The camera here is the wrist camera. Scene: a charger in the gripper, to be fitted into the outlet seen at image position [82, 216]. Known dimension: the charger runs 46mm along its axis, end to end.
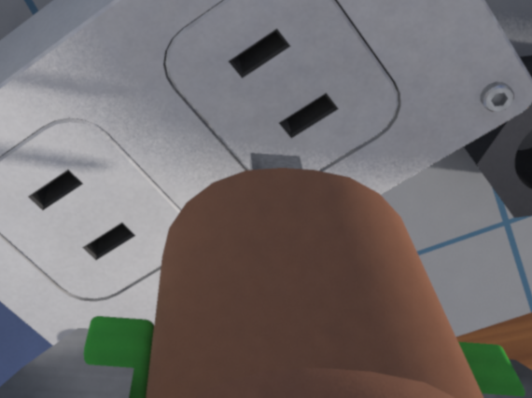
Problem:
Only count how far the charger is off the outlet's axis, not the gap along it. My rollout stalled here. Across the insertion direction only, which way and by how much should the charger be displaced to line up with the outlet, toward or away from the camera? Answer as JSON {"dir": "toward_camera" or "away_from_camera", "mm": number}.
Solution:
{"dir": "away_from_camera", "mm": 12}

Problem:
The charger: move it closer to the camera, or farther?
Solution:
Farther

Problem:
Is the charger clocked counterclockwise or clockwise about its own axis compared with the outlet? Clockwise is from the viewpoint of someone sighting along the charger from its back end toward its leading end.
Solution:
clockwise

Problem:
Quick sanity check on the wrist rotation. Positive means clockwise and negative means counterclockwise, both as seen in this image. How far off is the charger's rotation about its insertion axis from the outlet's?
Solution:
40°

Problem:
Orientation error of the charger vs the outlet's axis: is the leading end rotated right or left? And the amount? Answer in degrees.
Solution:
right, 4 degrees

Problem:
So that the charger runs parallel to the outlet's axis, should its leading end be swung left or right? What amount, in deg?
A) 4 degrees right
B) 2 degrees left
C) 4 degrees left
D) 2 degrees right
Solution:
C

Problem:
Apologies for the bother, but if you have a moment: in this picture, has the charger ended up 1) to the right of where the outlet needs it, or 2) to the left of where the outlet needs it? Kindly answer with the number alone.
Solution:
1

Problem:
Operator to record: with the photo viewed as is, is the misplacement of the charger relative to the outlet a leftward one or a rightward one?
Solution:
Rightward

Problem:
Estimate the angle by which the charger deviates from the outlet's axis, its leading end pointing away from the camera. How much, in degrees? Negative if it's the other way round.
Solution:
+5

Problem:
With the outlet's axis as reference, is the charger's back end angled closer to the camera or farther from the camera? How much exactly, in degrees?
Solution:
closer, 5 degrees

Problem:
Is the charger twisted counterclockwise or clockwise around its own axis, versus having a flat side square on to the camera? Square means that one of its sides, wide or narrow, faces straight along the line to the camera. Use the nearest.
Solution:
clockwise
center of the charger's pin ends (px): [269, 200]
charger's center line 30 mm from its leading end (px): [295, 382]
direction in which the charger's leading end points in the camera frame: [0.04, -0.33, 0.94]
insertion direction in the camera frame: [-0.02, -0.42, 0.91]
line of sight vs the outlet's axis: 40 degrees
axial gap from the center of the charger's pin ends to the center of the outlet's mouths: 12 mm
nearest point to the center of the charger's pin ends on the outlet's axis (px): [72, 272]
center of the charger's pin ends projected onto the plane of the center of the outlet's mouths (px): [258, 149]
